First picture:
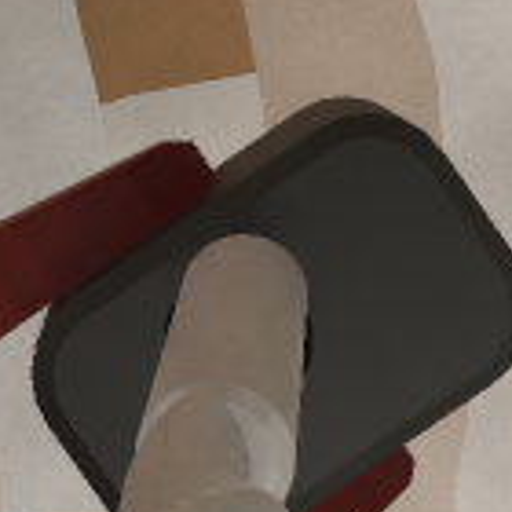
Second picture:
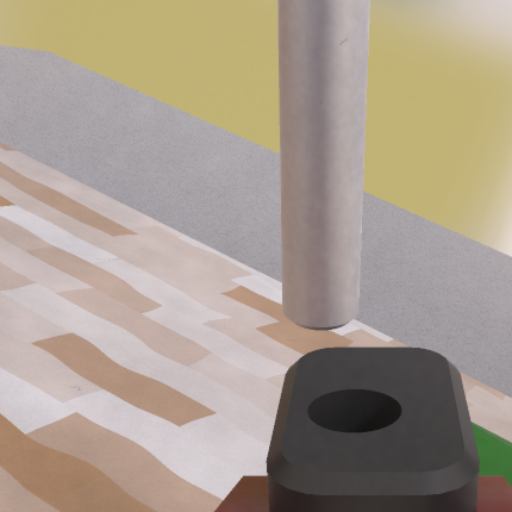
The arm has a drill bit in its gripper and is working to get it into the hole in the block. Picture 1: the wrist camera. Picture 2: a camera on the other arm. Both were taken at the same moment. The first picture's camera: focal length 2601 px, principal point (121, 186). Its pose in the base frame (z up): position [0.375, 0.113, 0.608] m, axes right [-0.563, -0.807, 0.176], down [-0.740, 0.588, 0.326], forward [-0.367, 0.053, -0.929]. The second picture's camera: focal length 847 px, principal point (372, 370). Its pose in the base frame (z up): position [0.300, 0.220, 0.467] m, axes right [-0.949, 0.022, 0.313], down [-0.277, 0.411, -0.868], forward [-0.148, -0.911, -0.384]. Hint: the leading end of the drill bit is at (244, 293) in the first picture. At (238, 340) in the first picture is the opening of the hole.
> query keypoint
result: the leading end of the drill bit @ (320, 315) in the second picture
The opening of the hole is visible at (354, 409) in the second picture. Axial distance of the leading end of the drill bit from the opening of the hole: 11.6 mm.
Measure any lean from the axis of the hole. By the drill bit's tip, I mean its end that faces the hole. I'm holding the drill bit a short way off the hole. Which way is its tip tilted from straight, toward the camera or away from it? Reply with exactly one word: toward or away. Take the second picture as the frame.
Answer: away

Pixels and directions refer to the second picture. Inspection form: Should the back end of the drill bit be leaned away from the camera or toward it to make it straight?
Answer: The back end should be leaned 7° away from the camera.

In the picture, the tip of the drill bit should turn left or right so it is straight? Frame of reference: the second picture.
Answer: right

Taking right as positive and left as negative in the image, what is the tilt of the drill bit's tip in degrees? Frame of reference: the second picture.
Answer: -2°

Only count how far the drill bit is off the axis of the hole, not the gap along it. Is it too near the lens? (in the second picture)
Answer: No

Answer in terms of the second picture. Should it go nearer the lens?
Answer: Yes
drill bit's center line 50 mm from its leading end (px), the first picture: (209, 489)
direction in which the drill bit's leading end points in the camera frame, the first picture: [0.09, -0.18, 0.98]
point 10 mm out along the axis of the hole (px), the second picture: (353, 337)
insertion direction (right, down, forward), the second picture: [0.00, 0.91, 0.42]
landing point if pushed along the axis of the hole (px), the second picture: (323, 398)
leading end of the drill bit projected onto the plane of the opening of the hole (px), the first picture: (240, 275)
